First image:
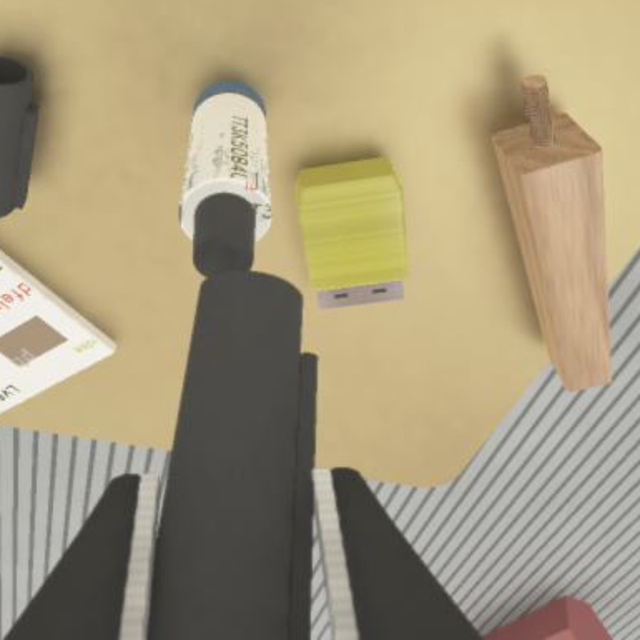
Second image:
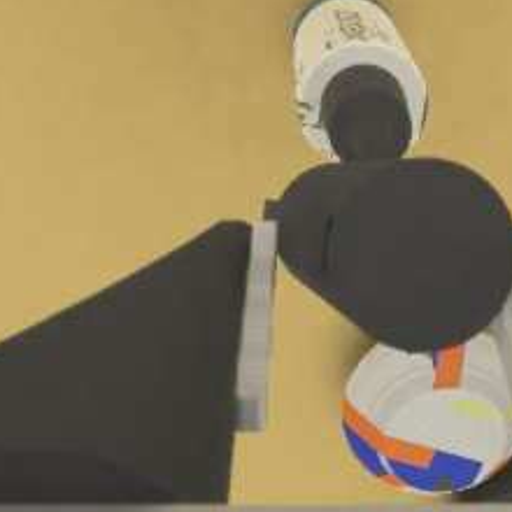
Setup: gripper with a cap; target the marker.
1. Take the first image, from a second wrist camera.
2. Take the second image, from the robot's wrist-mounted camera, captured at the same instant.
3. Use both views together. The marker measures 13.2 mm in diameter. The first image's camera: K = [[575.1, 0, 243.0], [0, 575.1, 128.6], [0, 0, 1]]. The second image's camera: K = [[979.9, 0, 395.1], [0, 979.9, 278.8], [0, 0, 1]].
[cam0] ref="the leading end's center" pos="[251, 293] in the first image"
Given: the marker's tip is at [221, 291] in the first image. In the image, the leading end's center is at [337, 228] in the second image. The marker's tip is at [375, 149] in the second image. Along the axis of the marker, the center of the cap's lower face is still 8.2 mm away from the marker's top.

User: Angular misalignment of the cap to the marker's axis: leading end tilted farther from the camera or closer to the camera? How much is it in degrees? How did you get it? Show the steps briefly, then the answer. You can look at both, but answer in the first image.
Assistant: If it were straight, the cap would be seen about 46° from end-on
It's seen about 65° from end-on
Its back end leans 65 - 46 = 19° farther from the camera, so its leading end points closer to the camera
Final answer: 19° closer

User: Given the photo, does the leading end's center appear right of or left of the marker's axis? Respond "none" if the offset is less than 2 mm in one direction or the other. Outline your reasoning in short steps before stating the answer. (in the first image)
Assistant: Leading end at [251, 293], marker at [221, 291]
Gap along the axis ≈ 8.2 mm
Pushed straight on, it lands at [250, 258]
Its miss has a component of 28.4 px right
Scale that way ≈ 5.65 px/mm
Offset = 28.4 / 5.65 = 5.0 mm
Final answer: Right

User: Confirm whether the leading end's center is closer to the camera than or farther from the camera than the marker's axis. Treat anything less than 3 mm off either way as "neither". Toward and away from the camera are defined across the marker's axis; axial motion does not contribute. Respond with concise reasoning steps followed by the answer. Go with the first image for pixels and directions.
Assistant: The first image: leading end at [251, 293], marker at [221, 291]
The second image: leading end at [337, 228], marker at [375, 149]
Let g be the gap along the axis, d the offset away from the first image's camera, and s the offset to the right in the first image
s ≈ 5.0 mm
In the first image it looks 0.2 mm out along the axis: 0.72 g + 0.7 d - 0.02 s = 0.2
In the second image it looks 8.2 mm out along the axis: 0.32 g - 0.89 d - 0.32 s = 8.2
Solving: g = 8.2 mm, d = -8.0 mm
Final answer: Closer

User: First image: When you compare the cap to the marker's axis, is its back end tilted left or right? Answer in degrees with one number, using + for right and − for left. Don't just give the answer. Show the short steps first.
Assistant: Leading end at [251, 293]
30 mm back along its center line: [227, 514]
If it were straight, that would be at [254, 487]
The difference has a component of 25.8 px left
At about 8.21 px/mm, that's 25.8 / 8.21 = 3.1 mm
Its back end leans asin(3.1 / 30) = 6° that way, so its leading end points right
Final answer: -6
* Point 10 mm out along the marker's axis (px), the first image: [219, 336]
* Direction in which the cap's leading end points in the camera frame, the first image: [0.11, -0.75, 0.65]
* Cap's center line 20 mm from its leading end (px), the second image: [370, 238]
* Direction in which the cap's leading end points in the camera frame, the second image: [-0.23, -0.11, 0.97]
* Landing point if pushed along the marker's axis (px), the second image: [334, 205]
